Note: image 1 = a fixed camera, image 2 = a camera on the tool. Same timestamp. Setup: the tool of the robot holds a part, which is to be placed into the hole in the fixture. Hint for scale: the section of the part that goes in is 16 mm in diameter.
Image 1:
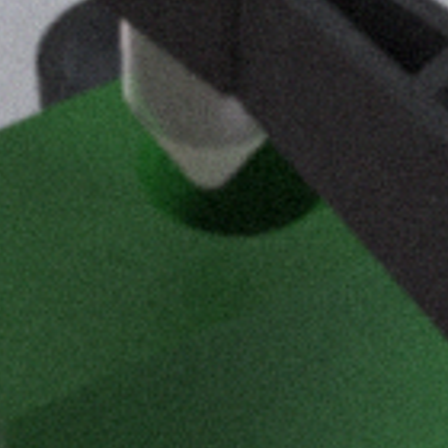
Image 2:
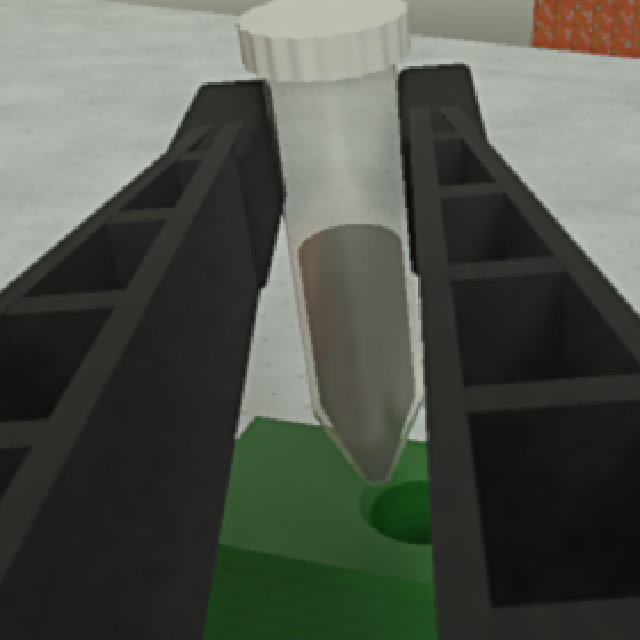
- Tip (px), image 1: (208, 170)
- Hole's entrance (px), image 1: (239, 163)
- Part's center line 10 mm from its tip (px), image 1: (209, 108)
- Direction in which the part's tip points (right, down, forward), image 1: [-0.08, 0.58, 0.81]
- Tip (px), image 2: (377, 477)
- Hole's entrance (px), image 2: (425, 502)
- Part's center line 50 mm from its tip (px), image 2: (340, 169)
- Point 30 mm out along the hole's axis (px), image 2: (428, 323)
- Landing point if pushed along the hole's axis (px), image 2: (377, 515)
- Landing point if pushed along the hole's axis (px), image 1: (211, 218)

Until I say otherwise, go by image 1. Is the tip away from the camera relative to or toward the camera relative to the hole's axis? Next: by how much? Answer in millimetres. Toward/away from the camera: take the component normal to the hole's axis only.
Toward, 7.4 mm

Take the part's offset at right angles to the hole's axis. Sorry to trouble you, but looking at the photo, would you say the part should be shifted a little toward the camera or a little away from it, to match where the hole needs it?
away

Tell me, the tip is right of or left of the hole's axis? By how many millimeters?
Left, 3.0 mm

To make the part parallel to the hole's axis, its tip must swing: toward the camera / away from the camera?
Toward
